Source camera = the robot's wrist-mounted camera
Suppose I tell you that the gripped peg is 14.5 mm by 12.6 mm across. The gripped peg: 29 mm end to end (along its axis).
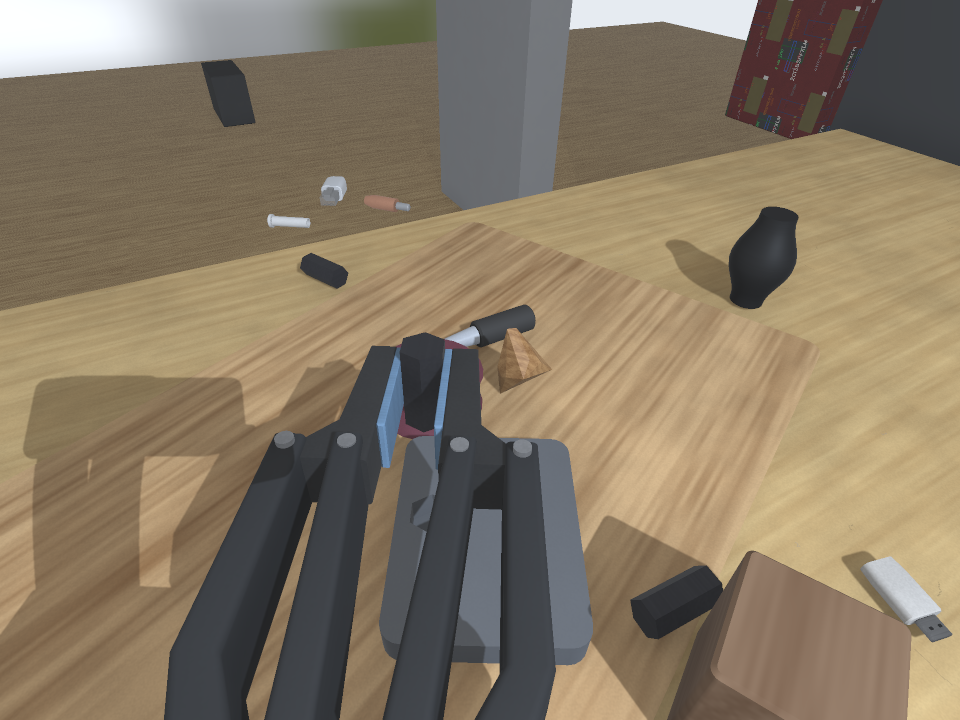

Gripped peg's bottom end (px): (426, 417)
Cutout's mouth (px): (430, 512)
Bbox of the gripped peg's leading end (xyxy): [406, 403, 446, 431]
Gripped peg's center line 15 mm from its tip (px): (424, 381)
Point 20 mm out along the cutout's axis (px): (428, 479)
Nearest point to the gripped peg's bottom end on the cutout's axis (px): (424, 431)
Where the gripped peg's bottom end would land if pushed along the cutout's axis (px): (431, 498)
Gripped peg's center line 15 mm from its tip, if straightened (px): (424, 383)

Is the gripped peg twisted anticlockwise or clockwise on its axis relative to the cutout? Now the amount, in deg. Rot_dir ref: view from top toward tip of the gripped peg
1° clockwise

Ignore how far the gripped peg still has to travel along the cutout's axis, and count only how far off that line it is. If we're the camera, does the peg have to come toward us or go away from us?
toward us

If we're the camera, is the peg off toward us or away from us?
away from us

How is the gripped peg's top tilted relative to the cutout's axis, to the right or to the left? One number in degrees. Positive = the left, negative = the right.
-1

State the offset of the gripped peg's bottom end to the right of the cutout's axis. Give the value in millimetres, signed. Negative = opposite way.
1

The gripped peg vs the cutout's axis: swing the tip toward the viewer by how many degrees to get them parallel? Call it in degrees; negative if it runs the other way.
-3

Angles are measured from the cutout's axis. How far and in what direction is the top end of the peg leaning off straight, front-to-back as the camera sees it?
3° away from the camera
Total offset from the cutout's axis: 6 mm
